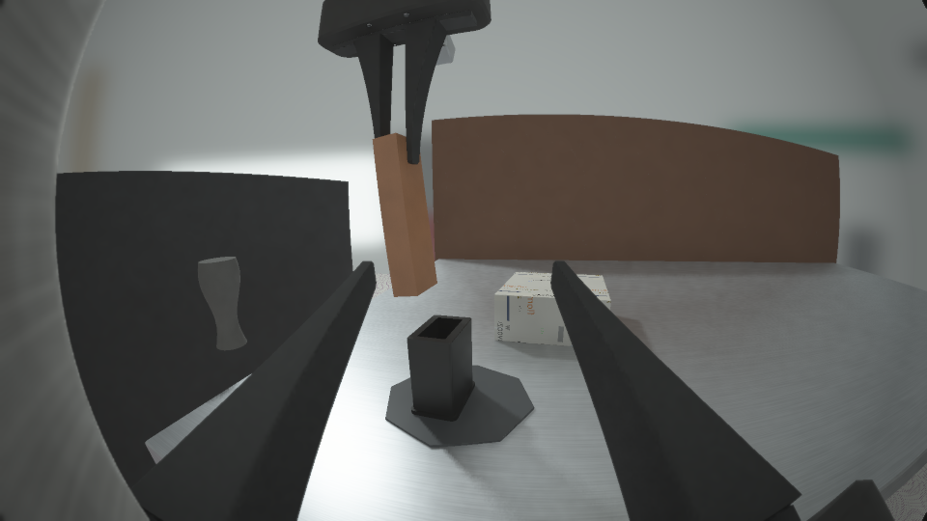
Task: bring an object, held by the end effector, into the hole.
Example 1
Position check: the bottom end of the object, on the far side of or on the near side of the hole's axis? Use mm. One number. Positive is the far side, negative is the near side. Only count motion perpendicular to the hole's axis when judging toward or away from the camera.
26
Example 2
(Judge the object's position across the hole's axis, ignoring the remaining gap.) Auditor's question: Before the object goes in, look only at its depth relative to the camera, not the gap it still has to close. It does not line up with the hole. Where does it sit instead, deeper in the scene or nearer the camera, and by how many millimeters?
Deeper in the scene, 26 mm
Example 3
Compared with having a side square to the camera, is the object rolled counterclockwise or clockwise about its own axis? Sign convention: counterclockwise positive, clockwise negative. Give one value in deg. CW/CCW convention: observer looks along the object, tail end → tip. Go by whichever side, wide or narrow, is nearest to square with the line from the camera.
-27
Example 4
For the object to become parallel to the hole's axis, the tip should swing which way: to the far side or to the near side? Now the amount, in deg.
far side, 2 deg
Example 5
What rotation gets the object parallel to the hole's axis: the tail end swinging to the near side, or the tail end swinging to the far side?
near side
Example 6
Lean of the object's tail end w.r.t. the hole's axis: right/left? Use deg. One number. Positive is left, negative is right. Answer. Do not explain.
6
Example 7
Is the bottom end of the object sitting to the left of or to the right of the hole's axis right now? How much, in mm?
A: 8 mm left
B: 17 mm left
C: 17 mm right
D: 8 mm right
B
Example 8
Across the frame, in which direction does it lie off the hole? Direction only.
left
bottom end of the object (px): [416, 289]
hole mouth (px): [441, 327]
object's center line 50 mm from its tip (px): [407, 227]
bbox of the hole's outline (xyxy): [417, 317, 462, 339]
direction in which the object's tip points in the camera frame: [0.13, 0.98, 0.14]
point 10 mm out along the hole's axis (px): [440, 314]
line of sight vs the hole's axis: 69 deg
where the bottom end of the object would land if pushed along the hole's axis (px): [418, 317]
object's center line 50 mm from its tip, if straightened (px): [413, 227]
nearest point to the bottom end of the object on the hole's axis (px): [440, 297]
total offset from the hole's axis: 31 mm
